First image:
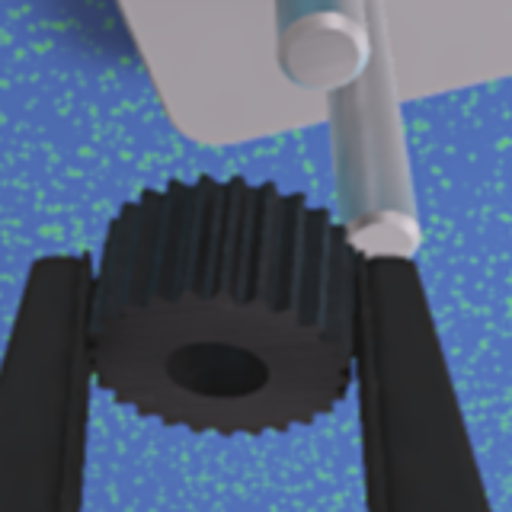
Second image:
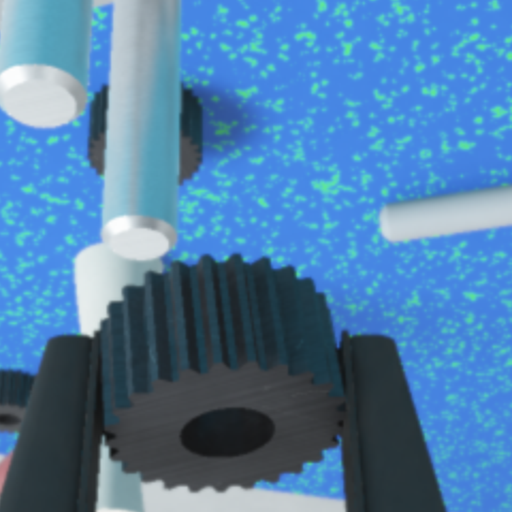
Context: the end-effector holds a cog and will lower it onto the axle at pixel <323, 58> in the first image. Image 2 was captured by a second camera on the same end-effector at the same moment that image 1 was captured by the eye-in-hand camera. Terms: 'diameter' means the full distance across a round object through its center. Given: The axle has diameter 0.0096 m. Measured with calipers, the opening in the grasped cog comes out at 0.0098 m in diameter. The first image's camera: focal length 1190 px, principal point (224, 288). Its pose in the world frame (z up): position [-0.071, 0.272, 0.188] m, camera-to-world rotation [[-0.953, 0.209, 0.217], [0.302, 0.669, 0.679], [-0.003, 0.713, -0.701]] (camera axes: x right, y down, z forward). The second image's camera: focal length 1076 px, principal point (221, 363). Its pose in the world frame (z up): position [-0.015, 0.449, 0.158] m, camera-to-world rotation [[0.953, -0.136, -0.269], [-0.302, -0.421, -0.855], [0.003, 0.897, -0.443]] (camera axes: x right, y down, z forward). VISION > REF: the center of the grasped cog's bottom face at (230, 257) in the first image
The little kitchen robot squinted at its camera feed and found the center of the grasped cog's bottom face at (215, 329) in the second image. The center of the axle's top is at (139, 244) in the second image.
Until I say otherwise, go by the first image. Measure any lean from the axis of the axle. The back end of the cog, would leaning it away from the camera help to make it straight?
No
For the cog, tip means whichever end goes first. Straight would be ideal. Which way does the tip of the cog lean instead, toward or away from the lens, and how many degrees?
Toward the lens, 8°
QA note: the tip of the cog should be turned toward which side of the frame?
Left
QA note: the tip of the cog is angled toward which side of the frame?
Right
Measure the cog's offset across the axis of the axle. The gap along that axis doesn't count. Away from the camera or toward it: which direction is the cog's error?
Away from the camera.
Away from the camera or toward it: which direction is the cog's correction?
Toward the camera.
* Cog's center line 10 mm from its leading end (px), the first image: (220, 341)
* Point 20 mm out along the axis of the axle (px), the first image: (335, 184)
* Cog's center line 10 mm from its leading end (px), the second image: (224, 406)
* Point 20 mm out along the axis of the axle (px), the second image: (134, 388)
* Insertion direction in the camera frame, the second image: [0.00, -0.90, 0.44]
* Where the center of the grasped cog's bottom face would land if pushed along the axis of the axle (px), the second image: (215, 192)
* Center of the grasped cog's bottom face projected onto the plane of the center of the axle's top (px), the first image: (230, 143)
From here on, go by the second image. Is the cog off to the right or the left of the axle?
It's off to the right.
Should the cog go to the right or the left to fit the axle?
It should go to the left.
